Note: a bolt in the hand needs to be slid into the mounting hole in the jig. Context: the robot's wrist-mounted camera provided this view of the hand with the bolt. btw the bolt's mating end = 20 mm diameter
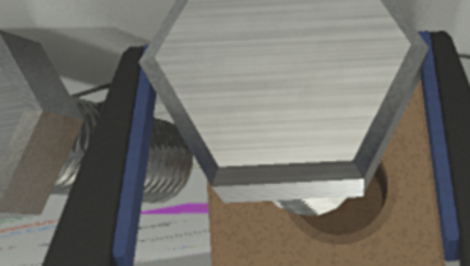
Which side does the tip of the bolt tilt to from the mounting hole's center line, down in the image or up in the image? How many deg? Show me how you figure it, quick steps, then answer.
Tip at [308, 163]
50 mm back along its center line: [295, 105]
If it were straight, that would be at [296, 125]
The difference has a component of 20.3 px up in the image
At about 6.83 px/mm, that's 20.3 / 6.83 = 3.0 mm
Its rear end leans asin(3.0 / 50) = 3° that way, so its tip points down in the image
So: Down, 3°
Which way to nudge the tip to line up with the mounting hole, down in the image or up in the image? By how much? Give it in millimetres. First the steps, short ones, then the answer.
Tip at [308, 163], mounting hole at [338, 183]
Gap along the axis ≈ 23.1 mm
Pushed straight in, it lands at [312, 176]
Its miss has a component of 7.2 px up in the image
Scale that way ≈ 4.86 px/mm
Offset = 7.2 / 4.86 = 1.5 mm
So: Down, 1.5 mm
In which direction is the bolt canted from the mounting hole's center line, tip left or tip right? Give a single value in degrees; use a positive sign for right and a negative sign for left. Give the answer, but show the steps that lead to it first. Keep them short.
Tip at [308, 163]
50 mm back along its center line: [295, 105]
If it were straight, that would be at [296, 125]
The difference has a component of 1.6 px left
At about 6.78 px/mm, that's 1.6 / 6.78 = 0.2 mm
Its rear end leans asin(0.2 / 50) = 0° that way
So: 0
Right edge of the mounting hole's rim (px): [388, 183]
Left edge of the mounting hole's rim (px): [289, 183]
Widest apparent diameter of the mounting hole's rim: 101 px
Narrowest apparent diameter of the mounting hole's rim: 98 px
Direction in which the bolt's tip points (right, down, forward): [0.03, 0.39, 0.92]
